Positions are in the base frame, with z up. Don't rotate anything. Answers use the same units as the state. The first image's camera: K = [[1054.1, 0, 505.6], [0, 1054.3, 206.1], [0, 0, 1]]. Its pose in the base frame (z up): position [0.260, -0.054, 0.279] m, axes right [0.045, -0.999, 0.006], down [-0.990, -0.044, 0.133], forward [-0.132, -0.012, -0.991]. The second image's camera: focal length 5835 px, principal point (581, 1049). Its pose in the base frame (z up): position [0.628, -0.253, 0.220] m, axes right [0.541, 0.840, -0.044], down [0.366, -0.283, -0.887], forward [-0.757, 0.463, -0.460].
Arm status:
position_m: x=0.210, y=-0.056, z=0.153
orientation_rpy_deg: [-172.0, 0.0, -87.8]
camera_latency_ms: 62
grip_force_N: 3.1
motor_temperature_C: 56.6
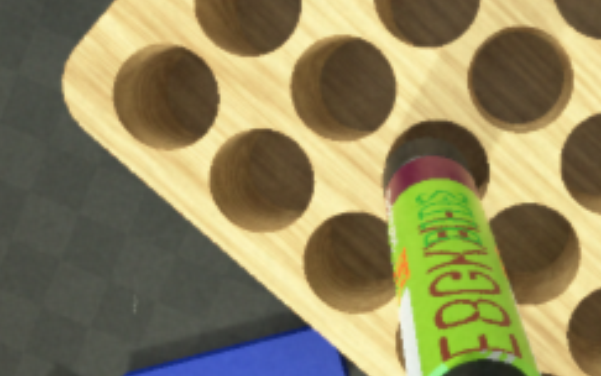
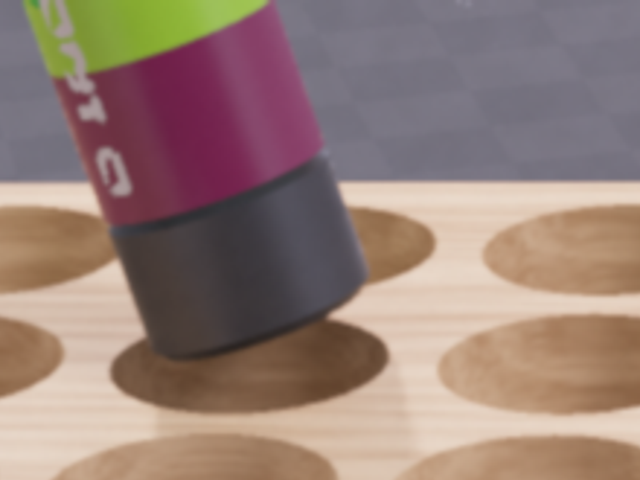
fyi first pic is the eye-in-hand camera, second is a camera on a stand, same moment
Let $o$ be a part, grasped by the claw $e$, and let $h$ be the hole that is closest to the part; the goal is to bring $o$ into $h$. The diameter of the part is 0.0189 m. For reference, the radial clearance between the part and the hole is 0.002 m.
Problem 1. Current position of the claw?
x=0.210, y=-0.056, z=0.153

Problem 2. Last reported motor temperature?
56.6 C
